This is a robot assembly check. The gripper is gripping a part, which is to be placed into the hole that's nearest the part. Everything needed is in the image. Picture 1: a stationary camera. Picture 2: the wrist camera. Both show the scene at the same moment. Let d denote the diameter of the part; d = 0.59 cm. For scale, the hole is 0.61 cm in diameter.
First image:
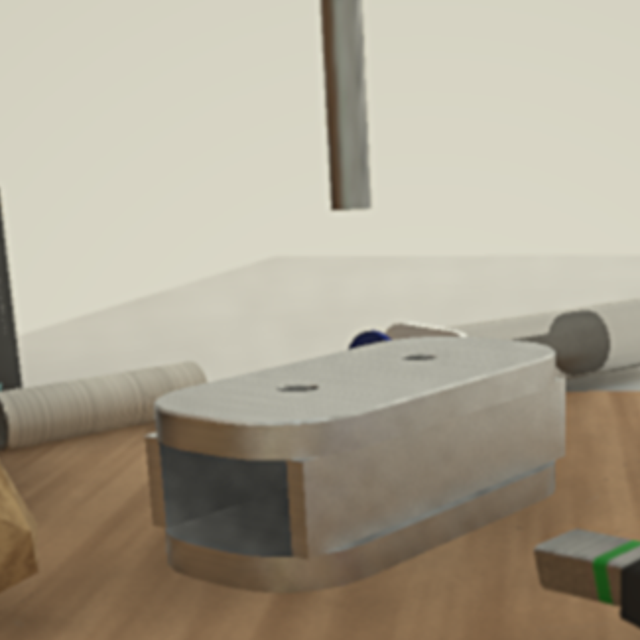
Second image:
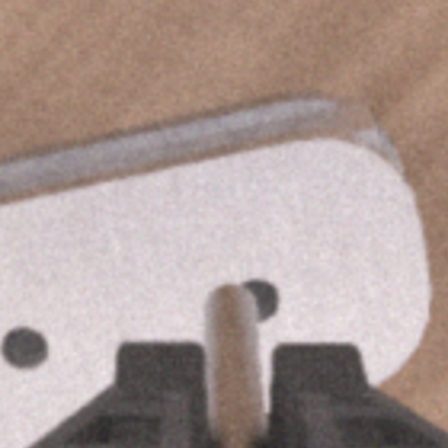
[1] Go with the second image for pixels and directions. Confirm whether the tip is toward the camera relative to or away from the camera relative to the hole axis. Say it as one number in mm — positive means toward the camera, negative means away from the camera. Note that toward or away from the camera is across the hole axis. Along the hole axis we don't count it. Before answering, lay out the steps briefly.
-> The second image: tip at (230, 308), hole at (256, 302)
The first image: tip at (351, 209), hole at (298, 388)
Let g be the gap along the axis, d the offset away from the second image's camera, and s the offset to the right in the second image
s ≈ -3.1 mm
In the second image it looks 0.3 mm out along the axis: 0.37 g + 0.93 d + 0.02 s = 0.3
In the first image it looks 25.1 mm out along the axis: 0.98 g + 0.14 d - 0.12 s = 25.1
Solving: g = 26.7 mm, d = -10.2 mm
So: 10.2

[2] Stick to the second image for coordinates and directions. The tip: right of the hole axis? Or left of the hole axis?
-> left
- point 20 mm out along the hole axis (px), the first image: (290, 254)
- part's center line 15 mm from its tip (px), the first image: (345, 99)
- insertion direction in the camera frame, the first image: [0.03, 0.96, 0.29]
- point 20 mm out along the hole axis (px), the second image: (262, 365)
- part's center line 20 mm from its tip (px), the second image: (233, 386)
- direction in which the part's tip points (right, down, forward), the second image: [0.04, -0.50, 0.87]
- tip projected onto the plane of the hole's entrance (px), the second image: (225, 229)
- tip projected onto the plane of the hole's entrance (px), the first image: (358, 392)

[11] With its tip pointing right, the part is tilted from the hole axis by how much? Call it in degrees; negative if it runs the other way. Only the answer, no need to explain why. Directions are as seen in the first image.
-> 0

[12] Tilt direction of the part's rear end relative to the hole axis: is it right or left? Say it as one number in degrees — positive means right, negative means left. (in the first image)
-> 0

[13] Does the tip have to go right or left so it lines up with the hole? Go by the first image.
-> left

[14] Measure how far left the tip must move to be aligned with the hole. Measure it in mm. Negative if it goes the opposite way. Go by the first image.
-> 9.1
